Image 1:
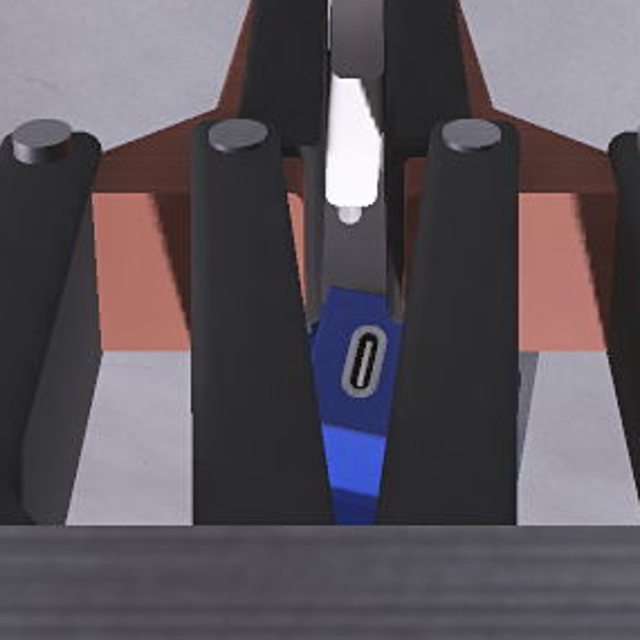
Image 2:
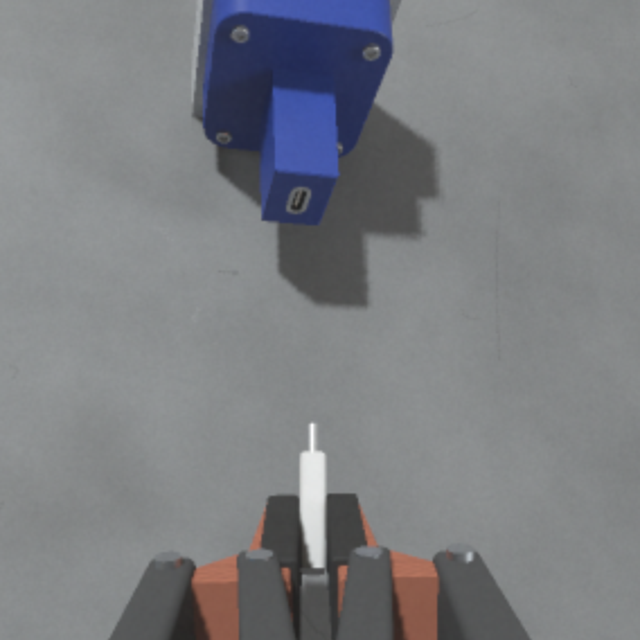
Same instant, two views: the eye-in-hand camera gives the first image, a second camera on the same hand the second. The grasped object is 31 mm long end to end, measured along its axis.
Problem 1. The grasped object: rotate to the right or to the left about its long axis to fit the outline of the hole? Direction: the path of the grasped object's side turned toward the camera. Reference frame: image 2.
right
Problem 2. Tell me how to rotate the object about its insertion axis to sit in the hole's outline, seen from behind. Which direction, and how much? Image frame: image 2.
Clockwise, 13 degrees
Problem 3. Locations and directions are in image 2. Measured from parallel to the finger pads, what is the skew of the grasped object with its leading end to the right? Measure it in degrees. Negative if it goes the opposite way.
1
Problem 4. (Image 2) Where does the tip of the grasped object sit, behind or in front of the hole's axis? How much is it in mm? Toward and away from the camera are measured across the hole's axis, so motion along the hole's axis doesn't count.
in front, 7 mm
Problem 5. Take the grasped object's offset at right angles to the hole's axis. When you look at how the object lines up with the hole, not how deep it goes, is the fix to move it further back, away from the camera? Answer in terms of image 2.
Yes
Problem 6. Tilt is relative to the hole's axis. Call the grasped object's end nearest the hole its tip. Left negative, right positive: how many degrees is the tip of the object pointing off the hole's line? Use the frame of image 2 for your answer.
2°
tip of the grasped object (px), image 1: (349, 190)
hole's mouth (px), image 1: (364, 361)
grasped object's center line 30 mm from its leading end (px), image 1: (357, 35)
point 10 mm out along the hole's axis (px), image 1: (364, 330)
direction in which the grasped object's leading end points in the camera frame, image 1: [-0.03, 0.62, 0.78]
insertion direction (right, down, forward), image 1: [0.01, 0.63, 0.78]
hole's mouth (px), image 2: (298, 200)
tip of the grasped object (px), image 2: (312, 428)
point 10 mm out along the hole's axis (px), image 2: (299, 237)
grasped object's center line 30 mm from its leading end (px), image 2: (313, 566)
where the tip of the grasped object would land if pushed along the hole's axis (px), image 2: (303, 183)
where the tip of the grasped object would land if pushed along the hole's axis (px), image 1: (354, 408)
